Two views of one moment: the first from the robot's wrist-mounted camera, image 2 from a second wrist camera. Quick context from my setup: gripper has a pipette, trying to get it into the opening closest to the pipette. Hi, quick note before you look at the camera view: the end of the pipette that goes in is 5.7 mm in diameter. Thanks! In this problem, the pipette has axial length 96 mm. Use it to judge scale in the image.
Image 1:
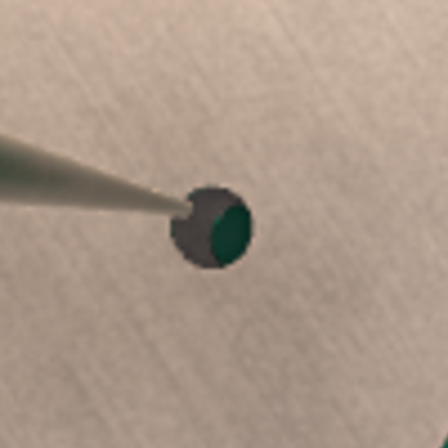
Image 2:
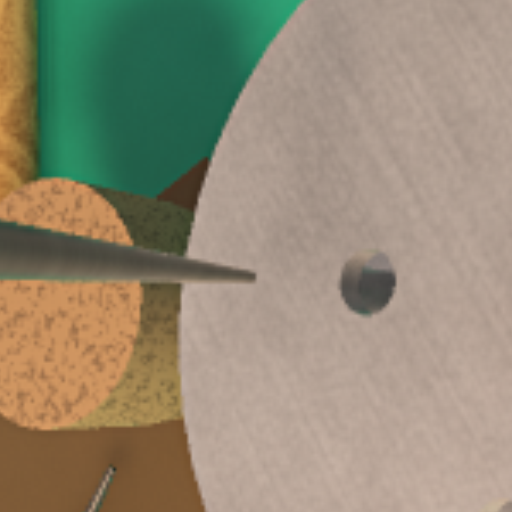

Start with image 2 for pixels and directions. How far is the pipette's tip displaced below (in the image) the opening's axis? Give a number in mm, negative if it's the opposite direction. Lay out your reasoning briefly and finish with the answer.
Tip at [250, 277], opening at [367, 282]
Gap along the axis ≈ 17.7 mm
Pushed straight in, it lands at [368, 289]
Its miss has a component of 7.6 px toward the bottom of the picture
Scale that way ≈ 10.68 px/mm
Offset = 7.6 / 10.68 = 0.7 mm
Answer: 0.7

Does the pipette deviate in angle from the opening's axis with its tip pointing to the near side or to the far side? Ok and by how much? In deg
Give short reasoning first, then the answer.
Tip at [250, 277]
30 mm back along its center line: [69, 257]
If it were straight, that would be at [12, 250]
The difference has a component of 52.4 px to the near side
At about 9.26 px/mm, that's 52.4 / 9.26 = 5.7 mm
Its rear end leans asin(5.7 / 30) = 11° that way, so its tip points to the far side
Answer: 11° to the far side

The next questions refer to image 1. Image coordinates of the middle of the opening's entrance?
[211, 227]

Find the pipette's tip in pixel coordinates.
[185, 209]

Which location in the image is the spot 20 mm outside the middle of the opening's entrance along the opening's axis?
[183, 218]

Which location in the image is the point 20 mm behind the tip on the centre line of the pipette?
[93, 189]

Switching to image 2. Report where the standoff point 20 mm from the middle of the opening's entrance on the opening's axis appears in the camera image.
[233, 266]

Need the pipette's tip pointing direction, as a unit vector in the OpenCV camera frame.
[0.55, 0.02, 0.84]

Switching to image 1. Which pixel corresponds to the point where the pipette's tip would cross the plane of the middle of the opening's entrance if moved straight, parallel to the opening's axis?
[210, 218]

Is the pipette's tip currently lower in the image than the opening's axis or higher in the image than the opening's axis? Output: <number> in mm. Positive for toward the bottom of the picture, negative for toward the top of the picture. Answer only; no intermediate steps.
-0.7
